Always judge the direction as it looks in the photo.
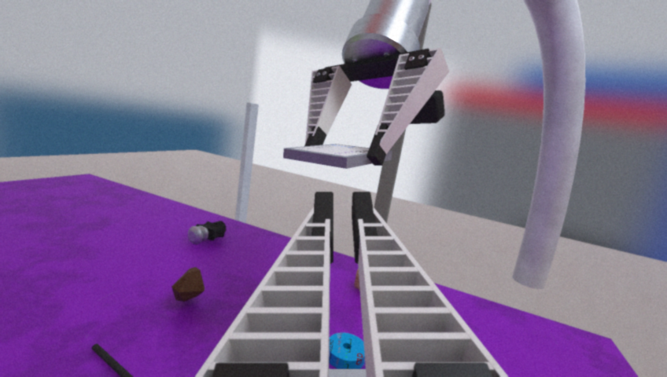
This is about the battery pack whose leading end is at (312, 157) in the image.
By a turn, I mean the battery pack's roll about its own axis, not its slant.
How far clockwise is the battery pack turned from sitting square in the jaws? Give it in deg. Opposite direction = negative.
5.8
